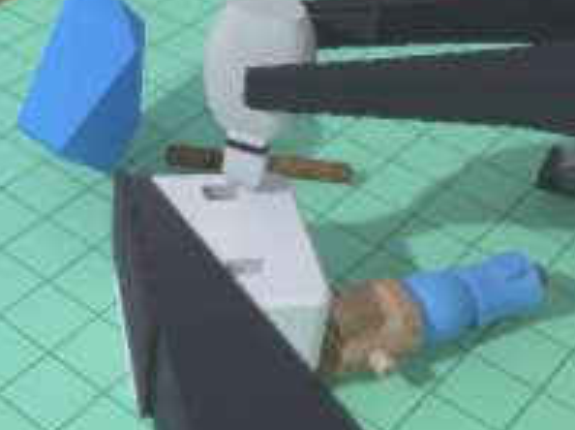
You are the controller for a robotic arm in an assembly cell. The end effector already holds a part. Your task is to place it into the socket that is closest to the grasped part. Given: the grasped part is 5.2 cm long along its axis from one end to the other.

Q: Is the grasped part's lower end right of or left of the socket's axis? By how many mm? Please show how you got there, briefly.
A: Bottom at (242, 182), socket at (224, 191)
Gap along the axis ≈ 2.5 mm
Pushed straight in, it lands at (241, 190)
Its miss has a component of 16.6 px right
Scale that way ≈ 4.11 px/mm
Offset = 16.6 / 4.11 = 4.0 mm
Final answer: Right, 4.0 mm
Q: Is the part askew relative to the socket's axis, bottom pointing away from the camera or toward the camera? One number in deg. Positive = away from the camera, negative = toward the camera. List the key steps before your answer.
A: If it were straight, the part would be seen about 52° from end-on
It's seen about 49° from end-on
Its top leans 52 - 49 = 3° toward the camera, so its bottom points away from the camera
Final answer: +3
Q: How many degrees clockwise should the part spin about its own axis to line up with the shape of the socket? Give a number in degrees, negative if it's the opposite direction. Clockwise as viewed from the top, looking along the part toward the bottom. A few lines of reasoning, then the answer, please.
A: Across its bottom, its midline runs from (229, 178) to (255, 185)
Matched to the socket, that would run from (229, 182) to (256, 181)
So it's rolled about 29° clockwise
Final answer: -29
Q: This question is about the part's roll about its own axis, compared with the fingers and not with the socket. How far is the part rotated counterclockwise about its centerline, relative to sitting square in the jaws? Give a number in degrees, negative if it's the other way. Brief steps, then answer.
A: Across its bottom, its midline runs from (229, 178) to (255, 185)
Square in the fingers, that would run from (229, 182) to (256, 181)
So it's rolled about 29° clockwise
Final answer: -29
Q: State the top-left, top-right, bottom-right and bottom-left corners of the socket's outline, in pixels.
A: (200, 184), (243, 182), (248, 198), (205, 200)
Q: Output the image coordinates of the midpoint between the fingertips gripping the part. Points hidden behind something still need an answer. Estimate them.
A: (235, 61)
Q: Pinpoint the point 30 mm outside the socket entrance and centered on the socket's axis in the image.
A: (236, 91)
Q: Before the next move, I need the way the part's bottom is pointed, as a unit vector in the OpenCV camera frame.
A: [0.01, 0.77, 0.64]
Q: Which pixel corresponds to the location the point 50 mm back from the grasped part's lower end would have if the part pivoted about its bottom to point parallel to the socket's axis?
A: (265, 5)
